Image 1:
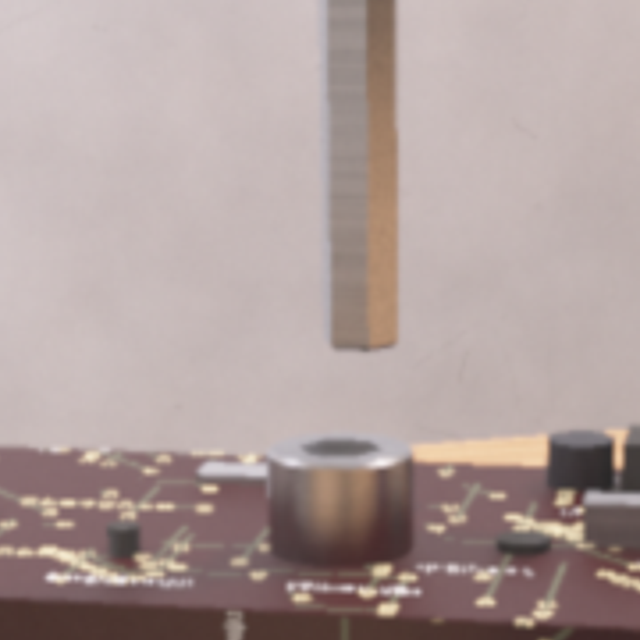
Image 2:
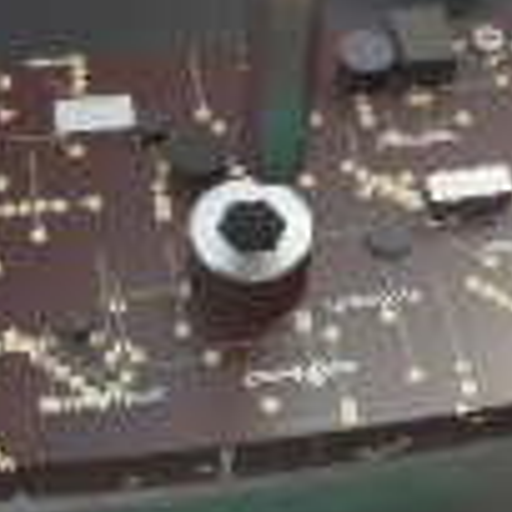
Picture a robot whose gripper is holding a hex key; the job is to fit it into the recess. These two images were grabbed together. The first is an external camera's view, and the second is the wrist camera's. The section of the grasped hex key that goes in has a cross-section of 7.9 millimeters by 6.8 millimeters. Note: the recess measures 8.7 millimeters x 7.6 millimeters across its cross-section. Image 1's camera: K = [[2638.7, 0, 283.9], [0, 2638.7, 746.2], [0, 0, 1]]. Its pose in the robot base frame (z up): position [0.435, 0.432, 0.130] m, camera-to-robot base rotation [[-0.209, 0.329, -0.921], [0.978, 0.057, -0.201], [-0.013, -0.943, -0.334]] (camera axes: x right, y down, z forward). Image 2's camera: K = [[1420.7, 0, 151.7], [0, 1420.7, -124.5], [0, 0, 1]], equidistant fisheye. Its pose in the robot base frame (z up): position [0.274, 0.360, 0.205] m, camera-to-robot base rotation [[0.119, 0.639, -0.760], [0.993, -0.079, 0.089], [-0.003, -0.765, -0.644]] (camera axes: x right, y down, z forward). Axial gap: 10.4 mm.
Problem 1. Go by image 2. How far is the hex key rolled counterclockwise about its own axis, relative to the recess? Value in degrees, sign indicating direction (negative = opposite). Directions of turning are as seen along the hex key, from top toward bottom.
-7
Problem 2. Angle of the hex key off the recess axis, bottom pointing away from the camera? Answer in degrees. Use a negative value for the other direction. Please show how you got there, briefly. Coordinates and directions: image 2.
Bottom at (273, 165)
20 mm back along its center line: (282, 43)
If it were straight, that would be at (284, 44)
The difference has a component of 0.9 px away from the camera
At about 7.11 px/mm, that's 0.9 / 7.11 = 0.1 mm
Its top leans asin(0.1 / 20) = 0° that way
Answer: 0
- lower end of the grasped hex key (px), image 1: (360, 345)
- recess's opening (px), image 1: (340, 447)
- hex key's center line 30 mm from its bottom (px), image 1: (357, 35)
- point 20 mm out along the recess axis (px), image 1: (338, 249)
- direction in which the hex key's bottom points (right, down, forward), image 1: [0.02, 0.95, 0.32]
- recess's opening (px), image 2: (251, 226)
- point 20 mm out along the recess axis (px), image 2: (261, 116)
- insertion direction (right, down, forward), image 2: [0.00, 0.76, 0.64]
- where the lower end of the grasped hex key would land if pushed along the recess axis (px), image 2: (267, 219)
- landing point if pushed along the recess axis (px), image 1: (360, 447)
